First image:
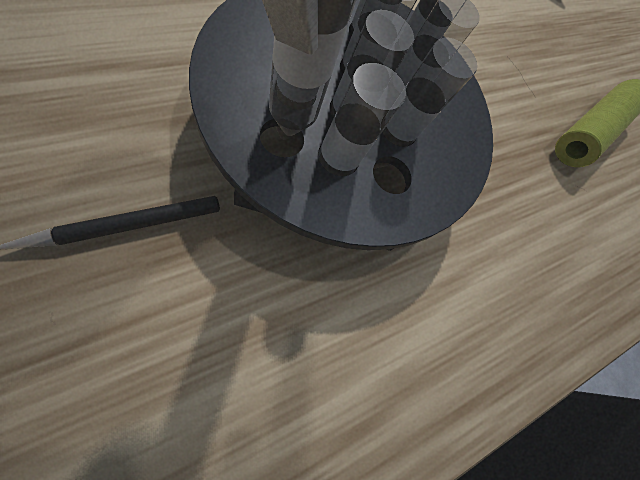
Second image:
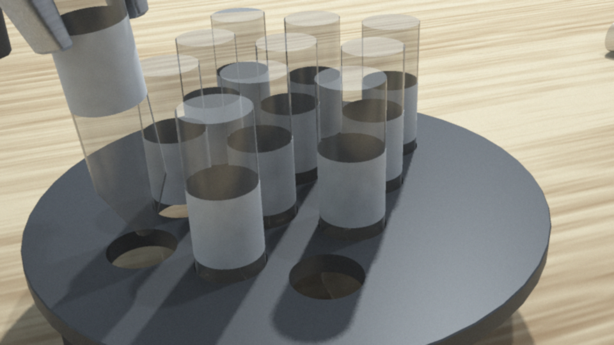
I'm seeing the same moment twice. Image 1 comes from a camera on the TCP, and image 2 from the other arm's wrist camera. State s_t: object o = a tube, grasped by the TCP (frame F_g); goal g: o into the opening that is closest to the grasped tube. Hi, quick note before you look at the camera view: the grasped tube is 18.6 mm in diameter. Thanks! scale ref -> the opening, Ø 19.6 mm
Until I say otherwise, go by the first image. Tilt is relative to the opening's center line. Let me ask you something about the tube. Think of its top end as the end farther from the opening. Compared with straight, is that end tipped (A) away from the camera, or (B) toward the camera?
B
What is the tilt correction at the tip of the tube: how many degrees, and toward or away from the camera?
5.5° toward the camera
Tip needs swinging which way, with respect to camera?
Toward the camera.
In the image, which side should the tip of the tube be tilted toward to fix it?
Left
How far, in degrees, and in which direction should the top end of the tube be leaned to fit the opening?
2.2° to the right
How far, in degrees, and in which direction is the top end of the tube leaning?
2.2° to the left
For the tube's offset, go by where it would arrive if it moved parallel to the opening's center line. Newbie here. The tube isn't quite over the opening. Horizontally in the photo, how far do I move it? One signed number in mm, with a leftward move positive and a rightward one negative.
+2.2 mm
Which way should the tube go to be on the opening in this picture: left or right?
left
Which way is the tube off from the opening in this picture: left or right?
right
